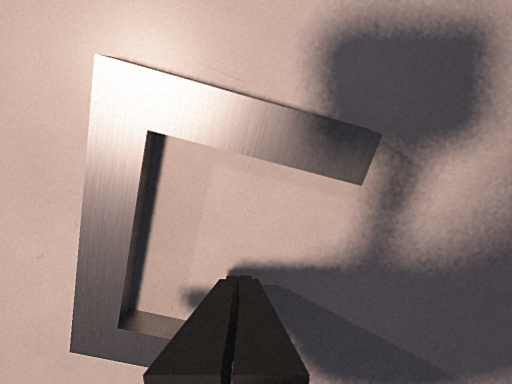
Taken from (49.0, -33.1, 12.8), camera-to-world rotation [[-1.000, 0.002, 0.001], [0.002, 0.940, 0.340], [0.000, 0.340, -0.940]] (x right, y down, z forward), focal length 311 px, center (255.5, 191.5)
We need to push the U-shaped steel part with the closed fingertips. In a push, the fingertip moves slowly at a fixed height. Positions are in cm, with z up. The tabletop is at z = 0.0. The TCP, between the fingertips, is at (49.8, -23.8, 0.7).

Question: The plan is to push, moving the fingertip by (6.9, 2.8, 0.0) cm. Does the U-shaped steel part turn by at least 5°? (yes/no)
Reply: yes

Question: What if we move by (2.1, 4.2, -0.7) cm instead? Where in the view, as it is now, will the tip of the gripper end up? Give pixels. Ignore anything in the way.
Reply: (202, 348)

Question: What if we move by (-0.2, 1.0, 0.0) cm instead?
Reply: (244, 308)
